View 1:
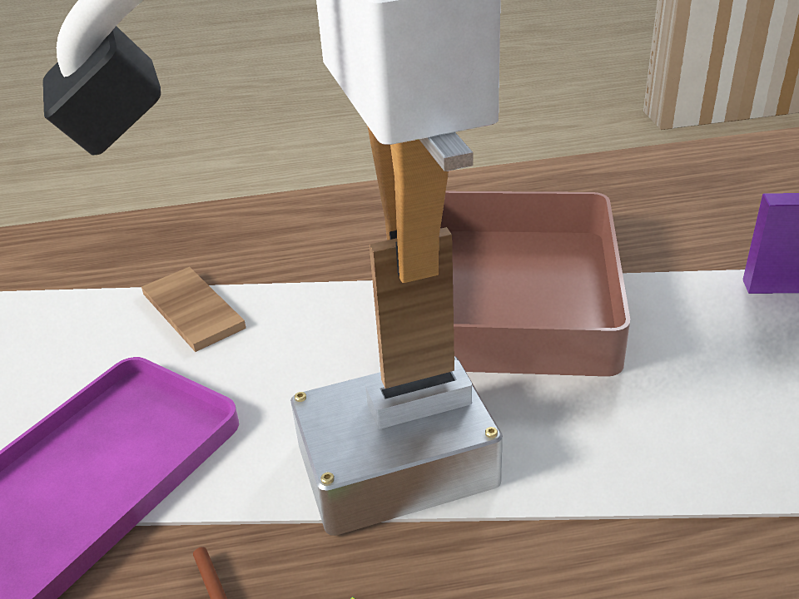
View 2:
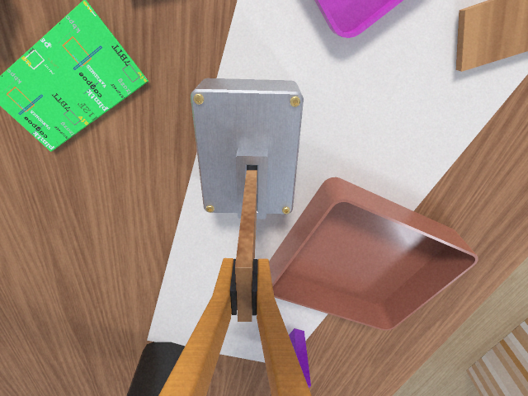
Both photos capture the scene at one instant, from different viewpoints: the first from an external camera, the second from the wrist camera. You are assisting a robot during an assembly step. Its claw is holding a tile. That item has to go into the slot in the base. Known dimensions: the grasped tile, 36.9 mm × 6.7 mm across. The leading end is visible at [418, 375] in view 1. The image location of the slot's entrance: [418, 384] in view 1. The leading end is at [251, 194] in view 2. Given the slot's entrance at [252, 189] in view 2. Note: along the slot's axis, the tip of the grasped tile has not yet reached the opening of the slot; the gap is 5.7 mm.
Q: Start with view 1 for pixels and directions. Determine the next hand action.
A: It's lined up and straight, so slide it straight in.
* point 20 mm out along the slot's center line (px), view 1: [416, 354]
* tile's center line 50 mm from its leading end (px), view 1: [413, 296]
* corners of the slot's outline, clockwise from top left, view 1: [381, 388], [450, 370], [455, 379], [385, 398]
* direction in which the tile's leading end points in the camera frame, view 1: [0.05, 0.80, 0.60]
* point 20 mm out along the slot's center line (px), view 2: [250, 206]
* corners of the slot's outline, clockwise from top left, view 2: [246, 165], [257, 165], [256, 211], [247, 211]
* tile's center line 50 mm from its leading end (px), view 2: [248, 245]
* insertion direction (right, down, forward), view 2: [-0.01, -0.55, 0.83]
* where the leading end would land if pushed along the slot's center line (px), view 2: [252, 189]
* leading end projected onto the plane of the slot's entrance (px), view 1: [418, 384]
